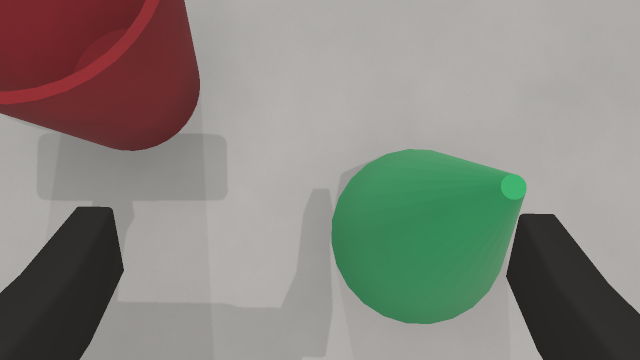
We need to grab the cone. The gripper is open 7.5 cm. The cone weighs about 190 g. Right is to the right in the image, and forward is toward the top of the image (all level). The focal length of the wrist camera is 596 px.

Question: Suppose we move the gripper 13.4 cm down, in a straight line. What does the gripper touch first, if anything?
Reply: The cone
